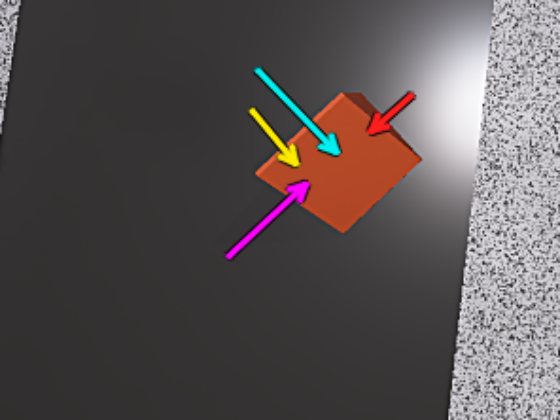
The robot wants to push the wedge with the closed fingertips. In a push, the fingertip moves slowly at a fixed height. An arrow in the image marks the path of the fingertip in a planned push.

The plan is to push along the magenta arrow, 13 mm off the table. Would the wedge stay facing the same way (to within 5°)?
Yes.
